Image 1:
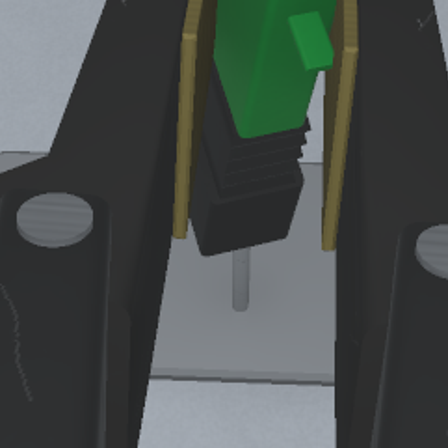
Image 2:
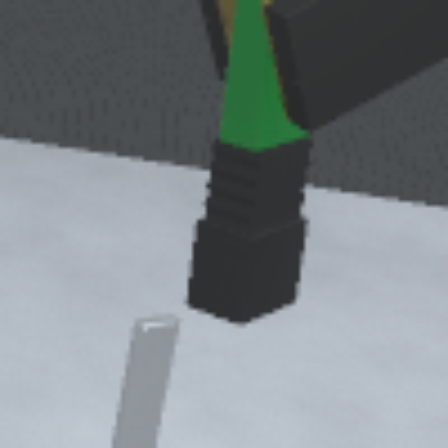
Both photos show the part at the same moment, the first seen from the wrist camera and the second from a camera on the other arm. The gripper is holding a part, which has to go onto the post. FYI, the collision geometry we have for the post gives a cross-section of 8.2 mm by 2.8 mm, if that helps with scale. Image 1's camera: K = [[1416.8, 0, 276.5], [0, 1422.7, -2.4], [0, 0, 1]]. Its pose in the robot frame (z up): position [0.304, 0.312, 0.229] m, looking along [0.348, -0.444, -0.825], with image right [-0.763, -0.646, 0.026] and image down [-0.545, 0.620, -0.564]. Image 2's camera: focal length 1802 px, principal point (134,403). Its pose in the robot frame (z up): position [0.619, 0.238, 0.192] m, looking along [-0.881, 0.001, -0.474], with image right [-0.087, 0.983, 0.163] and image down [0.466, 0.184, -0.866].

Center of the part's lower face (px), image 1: (226,188)
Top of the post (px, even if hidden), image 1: (243,87)
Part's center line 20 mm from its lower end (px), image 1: (244,106)
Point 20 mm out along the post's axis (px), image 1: (244,0)
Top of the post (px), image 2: (157,319)
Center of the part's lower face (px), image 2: (241,304)
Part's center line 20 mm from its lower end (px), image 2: (257,184)
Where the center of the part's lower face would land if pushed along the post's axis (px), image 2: (240,311)
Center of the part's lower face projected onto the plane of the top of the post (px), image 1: (226,193)

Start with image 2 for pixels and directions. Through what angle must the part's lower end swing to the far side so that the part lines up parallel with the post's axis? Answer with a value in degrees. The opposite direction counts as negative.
4

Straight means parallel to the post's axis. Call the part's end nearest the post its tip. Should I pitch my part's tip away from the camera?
Yes.

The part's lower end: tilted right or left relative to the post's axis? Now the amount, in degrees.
Right, 4°

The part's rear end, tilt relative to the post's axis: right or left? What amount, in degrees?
Left, 4°

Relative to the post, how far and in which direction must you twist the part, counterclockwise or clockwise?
Twist it 19° clockwise.

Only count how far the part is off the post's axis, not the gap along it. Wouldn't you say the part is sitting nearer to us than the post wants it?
No

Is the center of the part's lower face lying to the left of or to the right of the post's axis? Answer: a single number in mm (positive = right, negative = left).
12.5

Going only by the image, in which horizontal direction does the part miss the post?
Rightward

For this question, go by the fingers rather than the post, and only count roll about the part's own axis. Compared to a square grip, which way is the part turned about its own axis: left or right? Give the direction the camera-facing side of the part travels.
Right

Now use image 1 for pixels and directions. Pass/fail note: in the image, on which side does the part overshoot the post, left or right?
Left
